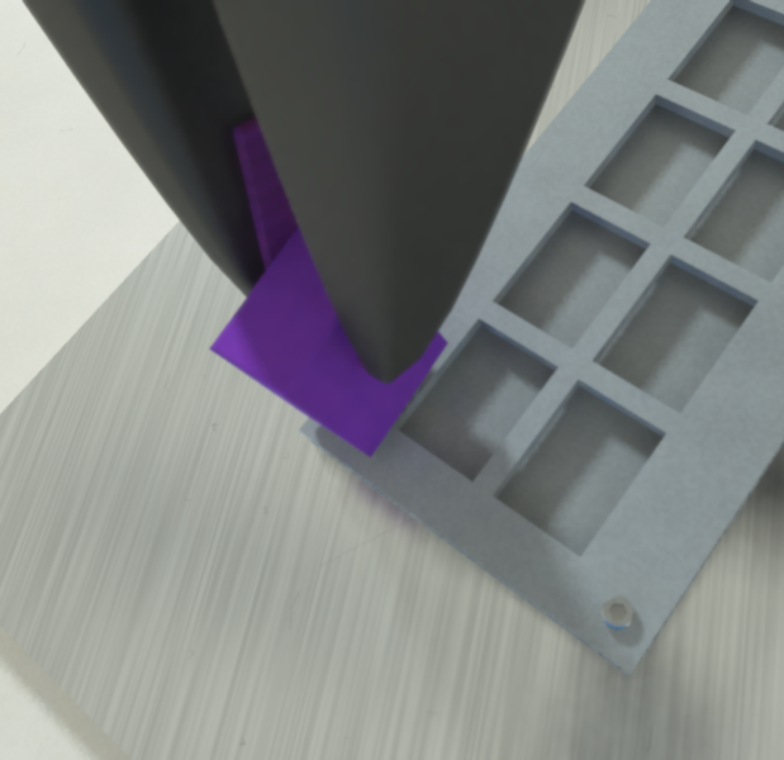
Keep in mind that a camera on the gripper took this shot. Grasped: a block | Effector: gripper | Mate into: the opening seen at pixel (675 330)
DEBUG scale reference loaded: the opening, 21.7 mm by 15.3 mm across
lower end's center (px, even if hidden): (376, 379)
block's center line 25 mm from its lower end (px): (296, 307)
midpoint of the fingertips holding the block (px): (336, 334)
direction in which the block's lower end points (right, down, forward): [0.29, 0.36, 0.89]
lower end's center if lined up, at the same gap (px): (676, 322)
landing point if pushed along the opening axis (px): (381, 386)

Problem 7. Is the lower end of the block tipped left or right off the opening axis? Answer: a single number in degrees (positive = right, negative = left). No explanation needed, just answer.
8

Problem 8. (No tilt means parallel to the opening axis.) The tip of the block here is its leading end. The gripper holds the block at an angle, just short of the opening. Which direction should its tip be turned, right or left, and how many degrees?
Left, 8 degrees

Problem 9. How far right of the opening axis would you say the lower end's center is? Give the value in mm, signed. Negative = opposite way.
-45.4

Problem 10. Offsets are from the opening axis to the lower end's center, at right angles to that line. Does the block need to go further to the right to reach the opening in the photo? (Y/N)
Y

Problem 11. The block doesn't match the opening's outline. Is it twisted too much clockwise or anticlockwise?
anticlockwise

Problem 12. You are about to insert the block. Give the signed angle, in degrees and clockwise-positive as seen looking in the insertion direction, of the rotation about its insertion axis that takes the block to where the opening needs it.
+2°

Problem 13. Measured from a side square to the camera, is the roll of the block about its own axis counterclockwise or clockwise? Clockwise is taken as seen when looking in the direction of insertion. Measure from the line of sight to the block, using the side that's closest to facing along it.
counterclockwise
